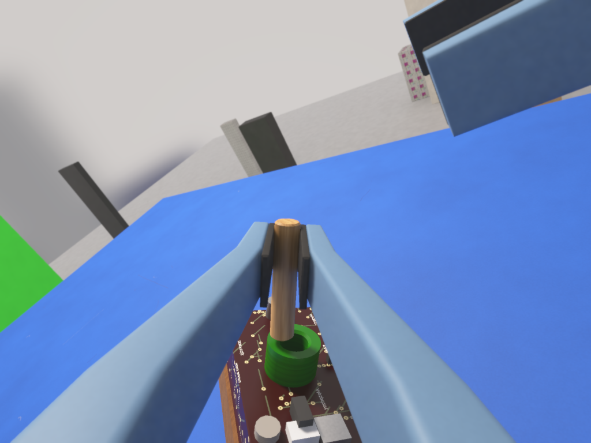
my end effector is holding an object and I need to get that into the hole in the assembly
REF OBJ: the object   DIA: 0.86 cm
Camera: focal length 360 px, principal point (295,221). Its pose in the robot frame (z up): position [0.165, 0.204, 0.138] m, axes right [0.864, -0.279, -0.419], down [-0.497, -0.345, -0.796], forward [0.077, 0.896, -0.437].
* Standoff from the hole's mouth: 2.6 mm
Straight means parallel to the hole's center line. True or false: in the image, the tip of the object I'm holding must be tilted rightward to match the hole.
False
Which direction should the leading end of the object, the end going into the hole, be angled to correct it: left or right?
left
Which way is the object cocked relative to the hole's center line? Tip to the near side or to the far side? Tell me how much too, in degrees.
Near side, 4°
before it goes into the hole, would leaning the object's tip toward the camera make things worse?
yes
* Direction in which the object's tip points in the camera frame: [-0.06, 0.97, 0.25]
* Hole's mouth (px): (294,340)
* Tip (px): (281,335)
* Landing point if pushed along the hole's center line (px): (281,341)
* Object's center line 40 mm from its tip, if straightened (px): (294,232)
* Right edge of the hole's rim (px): (308,342)
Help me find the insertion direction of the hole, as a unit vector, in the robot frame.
[-0.54, 0.00, -0.84]
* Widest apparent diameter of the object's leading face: 20 px
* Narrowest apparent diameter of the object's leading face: 11 px
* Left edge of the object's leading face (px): (271,334)
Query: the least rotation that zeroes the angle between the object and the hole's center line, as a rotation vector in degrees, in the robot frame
[5, 2, -3]
